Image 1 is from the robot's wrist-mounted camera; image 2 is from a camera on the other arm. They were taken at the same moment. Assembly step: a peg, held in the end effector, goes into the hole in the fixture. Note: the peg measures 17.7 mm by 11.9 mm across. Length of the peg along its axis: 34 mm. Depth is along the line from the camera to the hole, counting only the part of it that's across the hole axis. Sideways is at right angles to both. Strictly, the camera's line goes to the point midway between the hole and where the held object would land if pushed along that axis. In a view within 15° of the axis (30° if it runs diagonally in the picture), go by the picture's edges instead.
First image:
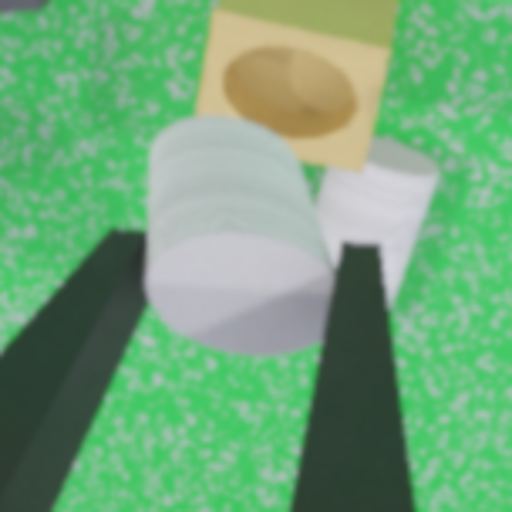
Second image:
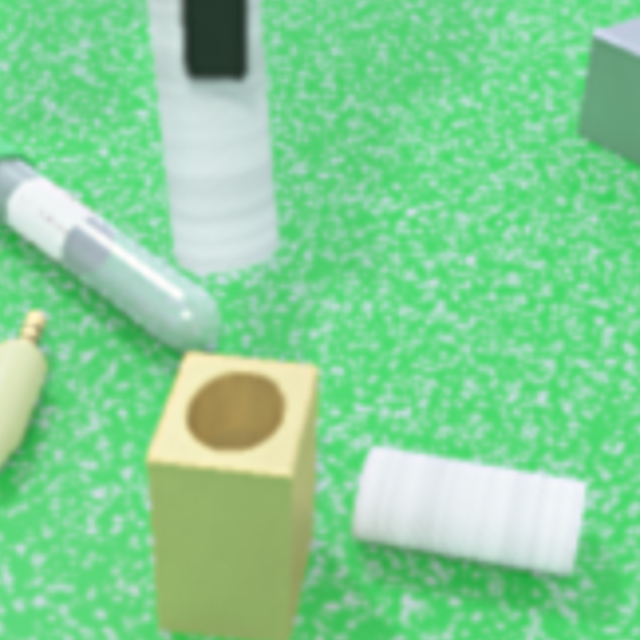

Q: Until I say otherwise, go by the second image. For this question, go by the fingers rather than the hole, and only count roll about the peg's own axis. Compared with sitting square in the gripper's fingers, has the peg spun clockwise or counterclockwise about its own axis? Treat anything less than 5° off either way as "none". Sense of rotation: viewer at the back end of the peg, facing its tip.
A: Clockwise
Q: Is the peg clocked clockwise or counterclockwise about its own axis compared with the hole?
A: Clockwise
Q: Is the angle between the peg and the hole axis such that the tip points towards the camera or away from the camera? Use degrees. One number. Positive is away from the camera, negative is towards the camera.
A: -14
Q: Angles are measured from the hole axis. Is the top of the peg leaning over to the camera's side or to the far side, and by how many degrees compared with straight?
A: To the far side, 14 degrees.
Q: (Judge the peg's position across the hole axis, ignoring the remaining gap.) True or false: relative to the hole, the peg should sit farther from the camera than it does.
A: True
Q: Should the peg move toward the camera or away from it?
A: away
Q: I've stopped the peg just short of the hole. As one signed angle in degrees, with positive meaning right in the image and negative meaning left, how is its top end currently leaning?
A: -4°
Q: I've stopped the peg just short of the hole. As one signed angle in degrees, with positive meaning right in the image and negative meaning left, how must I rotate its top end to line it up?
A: 4°
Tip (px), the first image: (225, 166)
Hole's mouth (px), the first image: (288, 94)
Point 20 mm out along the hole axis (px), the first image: (265, 152)
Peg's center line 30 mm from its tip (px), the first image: (244, 279)
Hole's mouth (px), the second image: (236, 408)
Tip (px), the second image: (227, 250)
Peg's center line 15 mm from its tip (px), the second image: (215, 125)
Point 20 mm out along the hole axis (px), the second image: (234, 281)
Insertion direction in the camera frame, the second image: [-0.08, 0.76, 0.64]
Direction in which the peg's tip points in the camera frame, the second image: [0.02, 0.89, 0.45]
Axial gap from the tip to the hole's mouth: 26.4 mm
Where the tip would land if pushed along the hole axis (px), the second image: (230, 425)
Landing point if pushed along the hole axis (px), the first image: (262, 88)
